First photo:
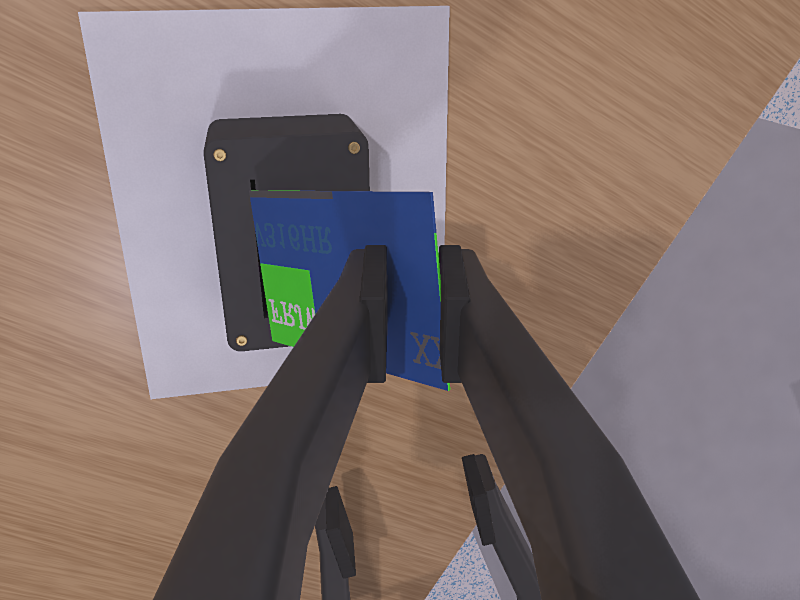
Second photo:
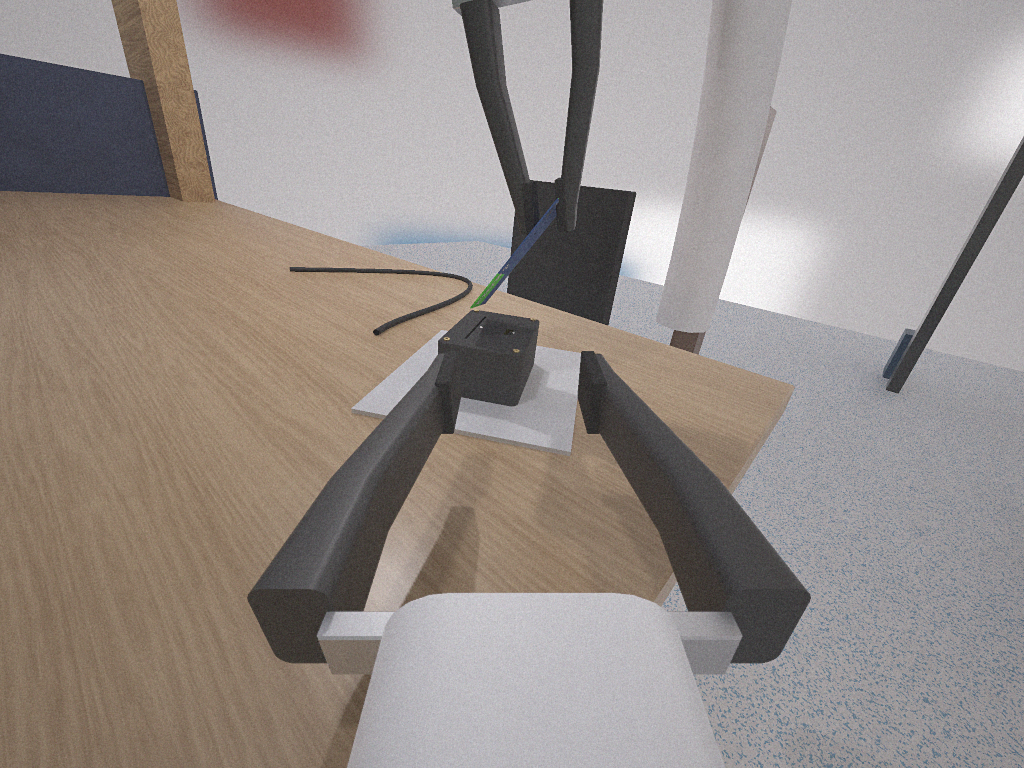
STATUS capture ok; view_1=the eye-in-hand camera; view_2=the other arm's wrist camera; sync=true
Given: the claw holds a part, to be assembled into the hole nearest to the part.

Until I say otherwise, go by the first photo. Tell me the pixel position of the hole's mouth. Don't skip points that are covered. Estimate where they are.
[259, 251]

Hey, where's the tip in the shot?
[261, 267]

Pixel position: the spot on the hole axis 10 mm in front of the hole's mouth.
[260, 261]

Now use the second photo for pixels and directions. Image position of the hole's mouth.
[476, 326]

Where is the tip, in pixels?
[478, 305]

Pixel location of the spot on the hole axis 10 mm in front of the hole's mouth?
[477, 313]

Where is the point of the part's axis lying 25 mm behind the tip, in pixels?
[500, 278]

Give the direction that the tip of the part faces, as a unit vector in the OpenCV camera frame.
[-0.64, 0.72, 0.26]

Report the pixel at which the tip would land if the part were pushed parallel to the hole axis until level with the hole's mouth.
[476, 326]

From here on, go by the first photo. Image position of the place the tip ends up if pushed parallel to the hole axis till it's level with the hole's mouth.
[260, 251]

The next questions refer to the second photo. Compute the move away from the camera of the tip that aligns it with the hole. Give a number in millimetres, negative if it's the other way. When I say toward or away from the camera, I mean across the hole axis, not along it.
0.1

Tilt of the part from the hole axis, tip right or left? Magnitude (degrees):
34° left

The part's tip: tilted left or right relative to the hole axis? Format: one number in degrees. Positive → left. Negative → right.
34

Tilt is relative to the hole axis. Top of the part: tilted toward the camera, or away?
Away

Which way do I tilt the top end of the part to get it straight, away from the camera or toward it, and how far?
Toward the camera, 4 degrees

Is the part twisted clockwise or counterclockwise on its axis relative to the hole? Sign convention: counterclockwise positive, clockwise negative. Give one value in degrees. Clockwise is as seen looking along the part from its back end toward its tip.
0
